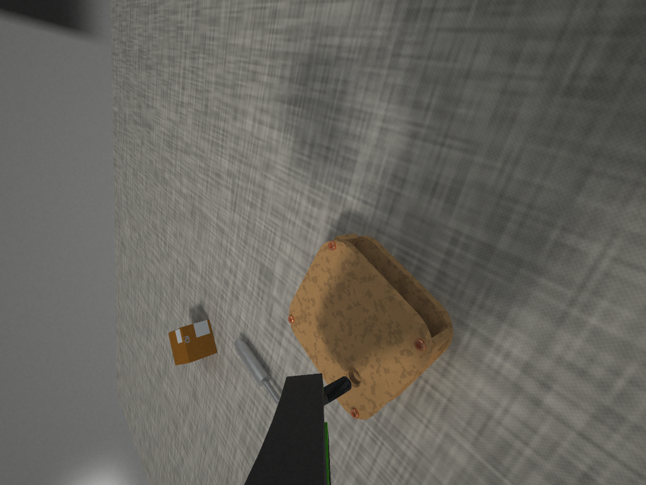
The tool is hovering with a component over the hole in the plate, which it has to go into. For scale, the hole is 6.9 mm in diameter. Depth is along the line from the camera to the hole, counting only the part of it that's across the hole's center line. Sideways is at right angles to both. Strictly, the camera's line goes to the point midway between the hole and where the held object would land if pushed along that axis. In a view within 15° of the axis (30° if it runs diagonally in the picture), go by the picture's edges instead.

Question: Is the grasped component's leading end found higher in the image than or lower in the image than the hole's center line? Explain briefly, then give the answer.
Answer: Tip at (346, 383), hole at (353, 377)
Gap along the axis ≈ 5.4 mm
Pushed straight in, it lands at (355, 377)
Its miss has a component of 1.8 px toward the bottom of the picture
Scale that way ≈ 2.53 px/mm
Offset = 1.8 / 2.53 = 0.7 mm
So: lower

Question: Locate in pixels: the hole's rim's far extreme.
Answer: (348, 379)

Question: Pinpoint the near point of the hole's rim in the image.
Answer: (357, 374)

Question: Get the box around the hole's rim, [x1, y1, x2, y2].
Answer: [347, 369, 359, 385]

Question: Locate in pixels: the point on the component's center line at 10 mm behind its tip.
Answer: (329, 392)

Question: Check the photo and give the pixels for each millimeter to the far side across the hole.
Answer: 1.5

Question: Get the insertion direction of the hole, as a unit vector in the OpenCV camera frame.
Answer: [0.72, -0.10, 0.69]

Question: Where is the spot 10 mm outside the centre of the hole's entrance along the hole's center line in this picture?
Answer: (337, 386)

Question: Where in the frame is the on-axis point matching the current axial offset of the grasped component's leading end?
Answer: (344, 382)

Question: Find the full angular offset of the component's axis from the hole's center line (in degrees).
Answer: 2°
